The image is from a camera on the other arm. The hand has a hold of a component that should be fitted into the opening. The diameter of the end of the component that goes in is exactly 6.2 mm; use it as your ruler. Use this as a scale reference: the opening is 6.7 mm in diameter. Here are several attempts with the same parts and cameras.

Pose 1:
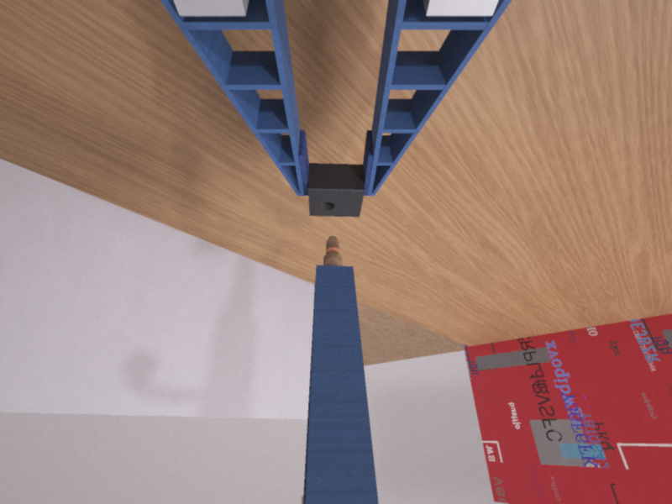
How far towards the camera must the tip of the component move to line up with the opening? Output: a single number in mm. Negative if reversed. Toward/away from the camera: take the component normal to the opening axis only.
+0.2
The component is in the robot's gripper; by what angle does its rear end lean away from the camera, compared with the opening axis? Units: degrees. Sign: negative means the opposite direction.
-5
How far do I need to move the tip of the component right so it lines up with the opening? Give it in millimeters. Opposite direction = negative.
-2.4
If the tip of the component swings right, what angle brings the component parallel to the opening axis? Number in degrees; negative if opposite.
0
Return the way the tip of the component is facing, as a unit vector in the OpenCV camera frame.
[-0.01, -0.85, 0.53]

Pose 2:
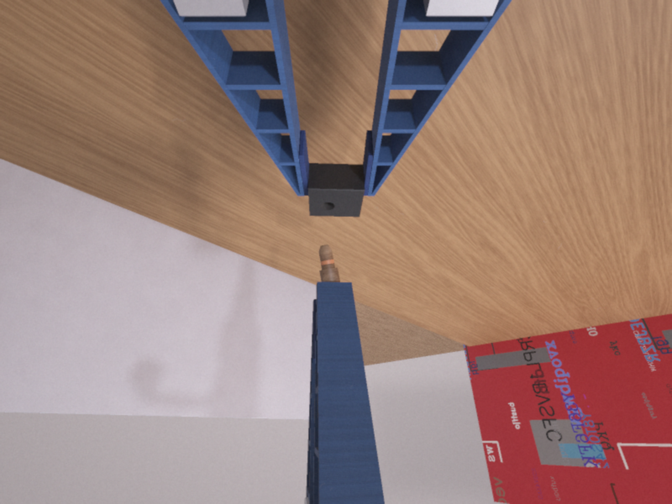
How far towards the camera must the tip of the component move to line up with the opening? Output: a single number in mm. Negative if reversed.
-1.6
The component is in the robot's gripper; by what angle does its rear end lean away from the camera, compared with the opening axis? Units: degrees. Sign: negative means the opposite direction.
+23
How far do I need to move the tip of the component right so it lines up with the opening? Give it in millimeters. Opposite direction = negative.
+1.5
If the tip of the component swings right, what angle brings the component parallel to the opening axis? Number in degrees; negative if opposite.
+11
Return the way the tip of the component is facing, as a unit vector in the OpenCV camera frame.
[-0.18, -0.98, 0.07]

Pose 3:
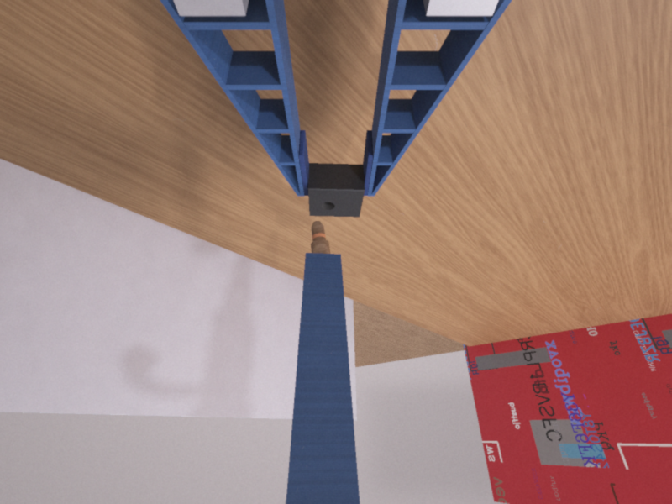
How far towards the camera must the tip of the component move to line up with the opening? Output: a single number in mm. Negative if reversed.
-2.3
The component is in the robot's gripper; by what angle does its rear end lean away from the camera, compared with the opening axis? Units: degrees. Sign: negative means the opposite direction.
+4
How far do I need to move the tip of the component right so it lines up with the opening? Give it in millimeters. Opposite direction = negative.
+5.3
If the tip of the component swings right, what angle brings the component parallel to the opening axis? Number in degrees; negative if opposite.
+8
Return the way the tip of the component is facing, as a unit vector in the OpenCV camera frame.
[-0.14, -0.91, 0.39]
